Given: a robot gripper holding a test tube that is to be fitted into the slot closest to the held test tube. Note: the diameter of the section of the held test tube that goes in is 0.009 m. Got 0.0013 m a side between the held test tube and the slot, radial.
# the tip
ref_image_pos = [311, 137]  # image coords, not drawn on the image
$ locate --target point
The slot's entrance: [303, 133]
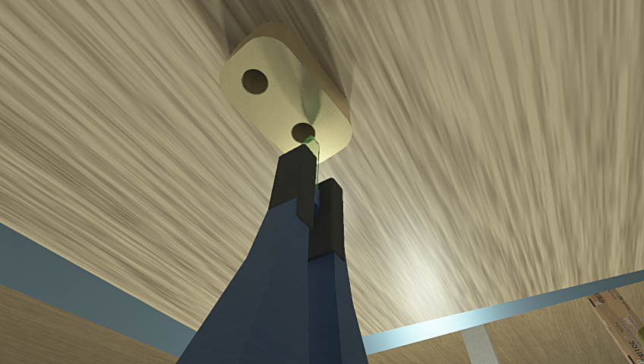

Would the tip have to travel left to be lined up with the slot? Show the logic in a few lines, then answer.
Tip at [311, 137], slot at [303, 133]
Gap along the axis ≈ 4.9 mm
Pushed straight in, it lands at [311, 132]
Its miss has a component of 8.1 px right
Scale that way ≈ 2.0 px/mm
Offset = 8.1 / 2.0 = 4.0 mm
Answer: Yes
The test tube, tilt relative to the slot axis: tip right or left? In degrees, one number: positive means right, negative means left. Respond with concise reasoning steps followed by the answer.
Tip at [311, 137]
10 mm back along its center line: [310, 149]
If it were straight, that would be at [310, 148]
The difference has a component of 0.3 px left
At about 2.16 px/mm, that's 0.3 / 2.16 = 0.1 mm
Its rear end leans asin(0.1 / 10) = 1° that way, so its tip points right
Answer: 1
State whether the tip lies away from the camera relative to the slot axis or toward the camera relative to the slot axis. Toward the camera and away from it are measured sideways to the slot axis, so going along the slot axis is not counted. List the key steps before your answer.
Tip at [311, 137], slot at [303, 133]
Gap along the axis ≈ 4.9 mm
Pushed straight in, it lands at [311, 132]
Its miss has a component of 2.0 px toward the camera
Scale that way ≈ 1.73 px/mm
Offset = 2.0 / 1.73 = 1.2 mm
Answer: Toward
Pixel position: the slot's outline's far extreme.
[302, 143]
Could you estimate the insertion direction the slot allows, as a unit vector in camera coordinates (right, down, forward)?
[0.01, -0.64, 0.77]
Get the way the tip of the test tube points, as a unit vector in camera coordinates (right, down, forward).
[0.03, -0.67, 0.74]
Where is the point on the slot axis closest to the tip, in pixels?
[302, 138]
